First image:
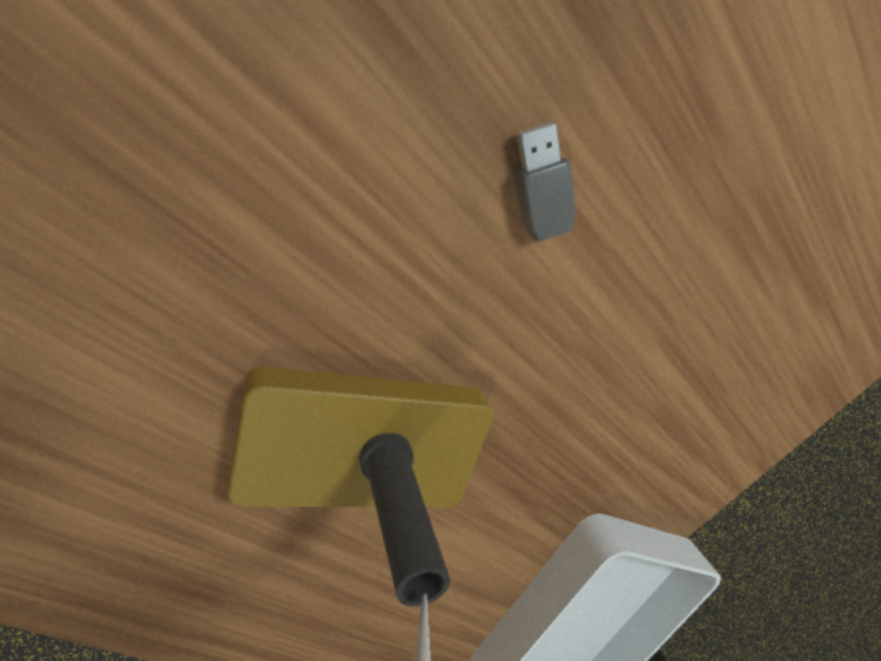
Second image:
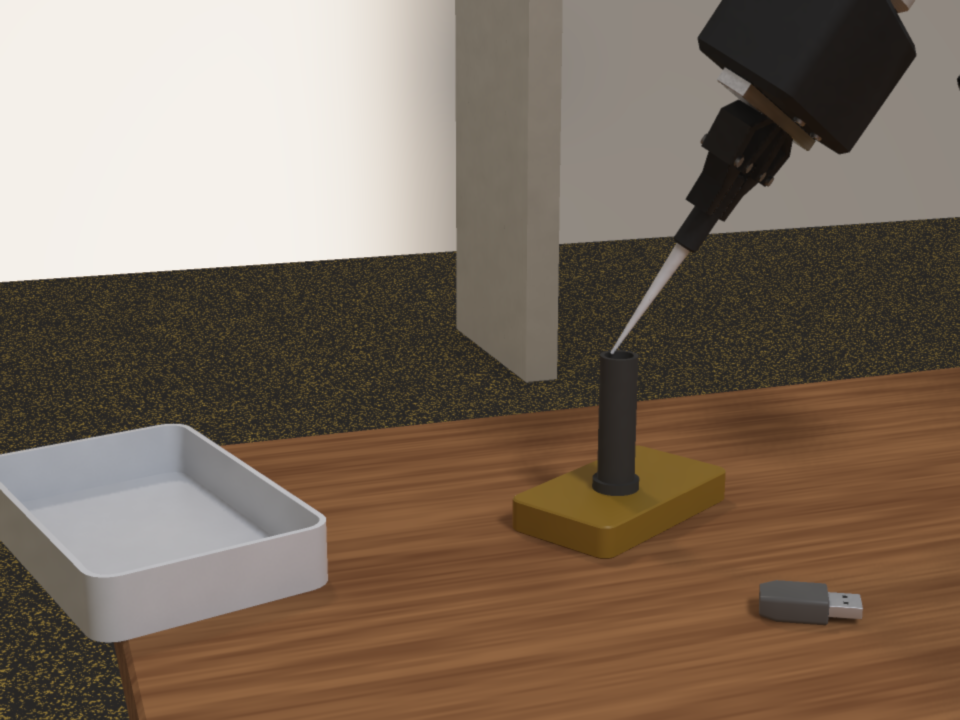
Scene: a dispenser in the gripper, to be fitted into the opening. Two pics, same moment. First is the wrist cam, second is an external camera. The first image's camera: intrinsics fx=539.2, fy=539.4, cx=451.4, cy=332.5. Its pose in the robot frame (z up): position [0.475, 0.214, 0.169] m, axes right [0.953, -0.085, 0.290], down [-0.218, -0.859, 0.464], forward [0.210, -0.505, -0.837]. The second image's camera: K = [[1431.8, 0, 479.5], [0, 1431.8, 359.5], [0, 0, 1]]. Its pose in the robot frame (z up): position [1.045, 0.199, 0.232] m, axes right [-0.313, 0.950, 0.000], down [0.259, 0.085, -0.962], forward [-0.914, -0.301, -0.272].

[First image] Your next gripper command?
Tilt the dispenser's rear end 9° right and 31° away from the camera, pivoting on its tip. Shift the dispenser 3 mm towards the camera. Then slide it straight in.
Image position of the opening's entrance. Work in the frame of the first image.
[423, 587]
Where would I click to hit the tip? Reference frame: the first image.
[424, 596]
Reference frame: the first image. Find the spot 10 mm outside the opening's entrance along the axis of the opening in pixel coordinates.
[432, 619]
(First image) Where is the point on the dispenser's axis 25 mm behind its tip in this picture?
[421, 647]
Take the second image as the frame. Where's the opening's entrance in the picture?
[619, 355]
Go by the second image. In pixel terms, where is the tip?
[611, 353]
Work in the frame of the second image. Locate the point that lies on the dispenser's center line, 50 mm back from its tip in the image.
[679, 252]
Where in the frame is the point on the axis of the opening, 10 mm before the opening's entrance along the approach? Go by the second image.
[619, 331]
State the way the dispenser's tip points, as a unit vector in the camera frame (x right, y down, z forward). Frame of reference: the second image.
[-0.53, 0.82, 0.21]
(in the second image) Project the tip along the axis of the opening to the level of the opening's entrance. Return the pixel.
[611, 354]
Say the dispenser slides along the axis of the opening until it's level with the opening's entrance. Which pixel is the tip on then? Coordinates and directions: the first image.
[424, 594]
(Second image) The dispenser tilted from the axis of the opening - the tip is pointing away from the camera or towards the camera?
Towards
